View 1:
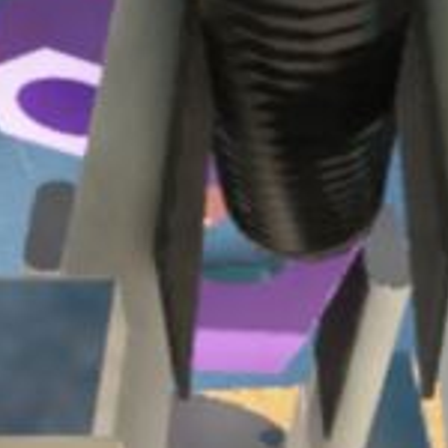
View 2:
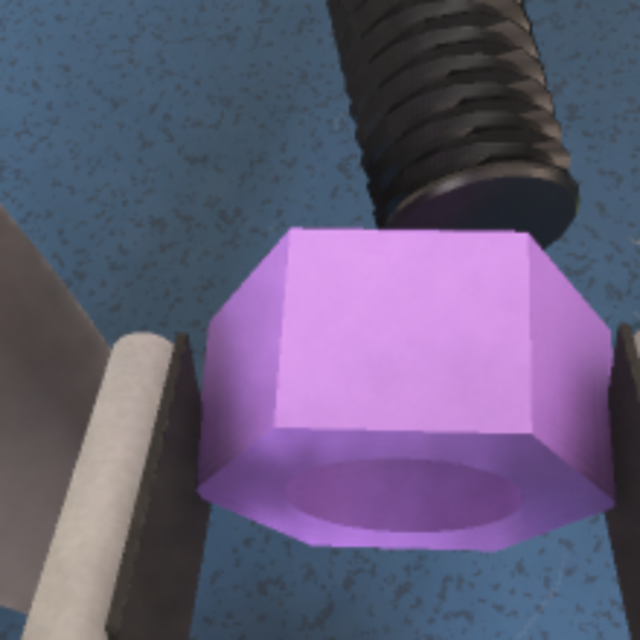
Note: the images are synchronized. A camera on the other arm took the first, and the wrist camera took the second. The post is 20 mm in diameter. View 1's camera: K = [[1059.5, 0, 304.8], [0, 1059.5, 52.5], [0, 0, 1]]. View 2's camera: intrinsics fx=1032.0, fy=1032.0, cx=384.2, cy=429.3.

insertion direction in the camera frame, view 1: [0.00, -0.48, -0.88]
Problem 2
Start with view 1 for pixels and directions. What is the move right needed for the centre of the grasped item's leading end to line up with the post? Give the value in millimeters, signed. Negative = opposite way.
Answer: +8.6
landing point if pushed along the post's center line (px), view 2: x=392, y=249
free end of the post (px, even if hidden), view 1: x=303, y=184
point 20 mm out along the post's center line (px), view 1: x=303, y=239
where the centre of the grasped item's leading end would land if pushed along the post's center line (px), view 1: x=230, y=182
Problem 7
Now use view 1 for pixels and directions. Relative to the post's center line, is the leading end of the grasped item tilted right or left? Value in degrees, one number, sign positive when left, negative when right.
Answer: -13
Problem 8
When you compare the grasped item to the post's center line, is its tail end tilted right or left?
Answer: left
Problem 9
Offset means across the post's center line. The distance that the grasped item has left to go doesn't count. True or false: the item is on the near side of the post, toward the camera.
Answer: False
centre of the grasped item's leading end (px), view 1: x=234, y=206
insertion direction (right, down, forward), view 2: [-0.19, -0.93, 0.33]
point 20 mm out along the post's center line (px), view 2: x=531, y=427
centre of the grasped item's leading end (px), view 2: x=408, y=323
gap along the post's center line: 7.9 mm
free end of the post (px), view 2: x=481, y=231
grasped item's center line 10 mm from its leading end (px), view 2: x=405, y=424
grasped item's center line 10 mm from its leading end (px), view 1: x=222, y=235
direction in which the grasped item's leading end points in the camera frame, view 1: [0.22, -0.51, -0.83]
